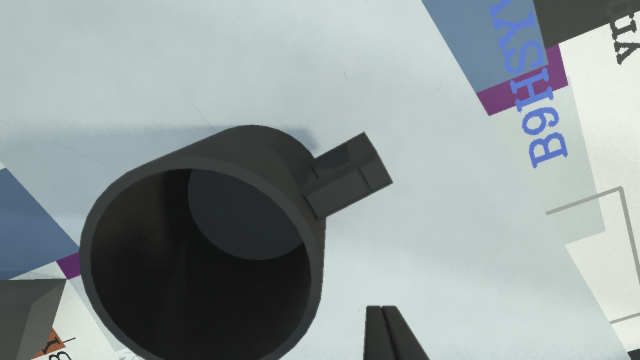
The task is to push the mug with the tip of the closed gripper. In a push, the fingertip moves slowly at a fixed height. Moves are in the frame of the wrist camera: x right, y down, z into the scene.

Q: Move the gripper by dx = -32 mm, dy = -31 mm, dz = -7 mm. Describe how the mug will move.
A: It slides, and turns counterclockwise by about 20° (seen from above).

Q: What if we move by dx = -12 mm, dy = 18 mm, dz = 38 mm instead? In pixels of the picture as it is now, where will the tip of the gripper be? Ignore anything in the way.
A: (339, 320)

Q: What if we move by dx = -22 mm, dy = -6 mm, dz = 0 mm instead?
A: (315, 294)

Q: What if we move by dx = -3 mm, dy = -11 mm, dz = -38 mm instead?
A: (394, 324)

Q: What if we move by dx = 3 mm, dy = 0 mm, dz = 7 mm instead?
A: (387, 304)
